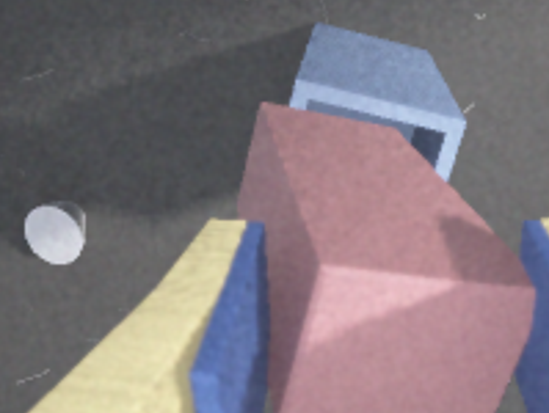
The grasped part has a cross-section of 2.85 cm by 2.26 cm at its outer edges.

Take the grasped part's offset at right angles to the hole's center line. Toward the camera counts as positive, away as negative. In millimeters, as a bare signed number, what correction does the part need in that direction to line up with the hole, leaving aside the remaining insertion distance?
-2.2
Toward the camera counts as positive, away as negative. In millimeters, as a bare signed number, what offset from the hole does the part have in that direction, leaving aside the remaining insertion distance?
2.2
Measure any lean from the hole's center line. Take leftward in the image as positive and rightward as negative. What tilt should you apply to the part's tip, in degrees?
-13°
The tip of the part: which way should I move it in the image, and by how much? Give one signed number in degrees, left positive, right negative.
-13°
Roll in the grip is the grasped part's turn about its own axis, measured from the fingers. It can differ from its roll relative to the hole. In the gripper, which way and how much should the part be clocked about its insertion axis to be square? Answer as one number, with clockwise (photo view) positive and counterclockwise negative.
-15°
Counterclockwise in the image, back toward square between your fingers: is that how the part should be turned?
Yes
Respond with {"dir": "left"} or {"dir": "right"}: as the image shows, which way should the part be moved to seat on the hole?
{"dir": "right"}
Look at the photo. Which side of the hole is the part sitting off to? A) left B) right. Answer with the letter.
A
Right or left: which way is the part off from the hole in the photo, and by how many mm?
Left, 10.1 mm
